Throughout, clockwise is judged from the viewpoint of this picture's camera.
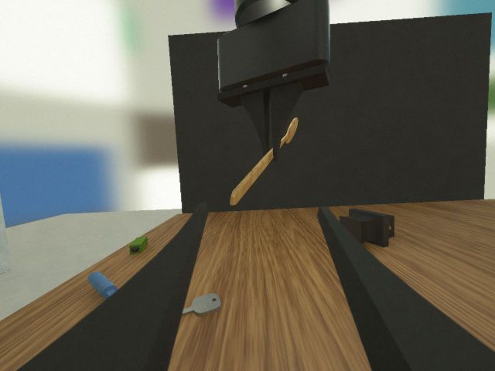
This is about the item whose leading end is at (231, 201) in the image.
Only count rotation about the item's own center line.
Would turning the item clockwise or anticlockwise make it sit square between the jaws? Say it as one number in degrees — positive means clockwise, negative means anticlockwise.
-24
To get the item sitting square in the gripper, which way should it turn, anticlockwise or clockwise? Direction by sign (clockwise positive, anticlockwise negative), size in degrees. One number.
-24
